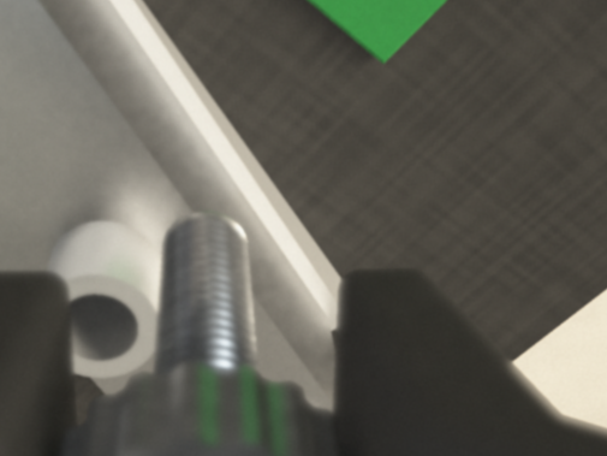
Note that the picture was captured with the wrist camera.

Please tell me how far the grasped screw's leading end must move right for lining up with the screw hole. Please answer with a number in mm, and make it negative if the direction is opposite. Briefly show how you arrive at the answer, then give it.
Leading end at (205, 247), screw hole at (97, 328)
Gap along the axis ≈ 6.6 mm
Pushed straight in, it lands at (205, 220)
Its miss has a component of 98.2 px right
Scale that way ≈ 8.05 px/mm
Offset = 98.2 / 8.05 = 12.2 mm
Answer: -12.2
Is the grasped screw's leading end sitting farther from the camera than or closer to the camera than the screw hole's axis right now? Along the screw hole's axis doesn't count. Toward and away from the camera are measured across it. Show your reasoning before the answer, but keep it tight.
Leading end at (205, 247), screw hole at (97, 328)
Gap along the axis ≈ 6.6 mm
Pushed straight in, it lands at (205, 220)
Its miss has a component of 116.7 px closer to the camera
Scale that way ≈ 6.84 px/mm
Offset = 116.7 / 6.84 = 17.1 mm
Answer: closer
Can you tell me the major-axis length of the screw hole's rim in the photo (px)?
82 px
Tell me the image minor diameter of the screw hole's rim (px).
66 px
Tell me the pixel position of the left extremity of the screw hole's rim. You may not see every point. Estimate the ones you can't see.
(56, 324)
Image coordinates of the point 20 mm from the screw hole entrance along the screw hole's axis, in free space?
(81, 430)
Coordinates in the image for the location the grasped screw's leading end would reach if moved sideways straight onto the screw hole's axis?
(92, 358)
